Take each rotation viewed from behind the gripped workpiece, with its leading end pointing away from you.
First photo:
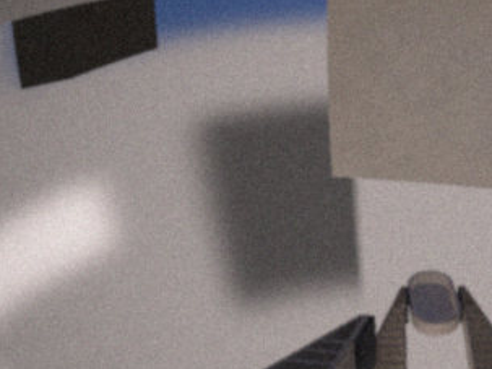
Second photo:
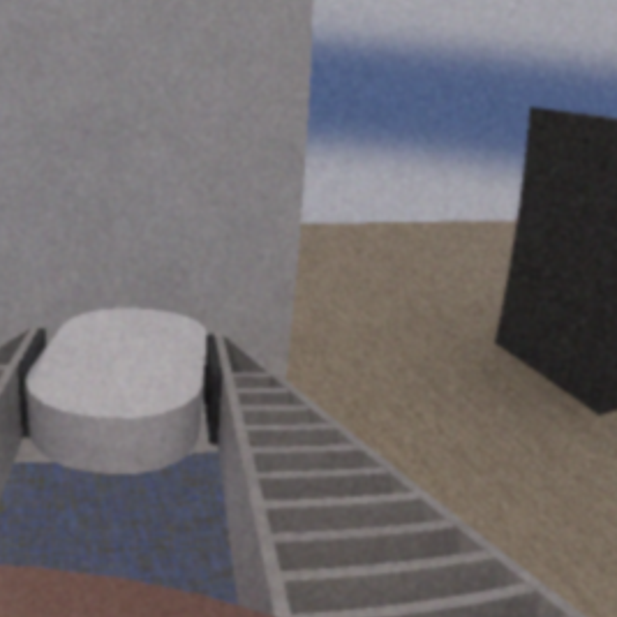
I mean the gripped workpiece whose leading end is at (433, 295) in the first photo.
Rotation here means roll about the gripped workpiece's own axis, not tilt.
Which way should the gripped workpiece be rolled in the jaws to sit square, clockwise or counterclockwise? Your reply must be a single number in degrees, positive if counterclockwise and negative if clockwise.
+6
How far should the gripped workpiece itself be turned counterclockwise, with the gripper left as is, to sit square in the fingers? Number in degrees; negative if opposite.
+6
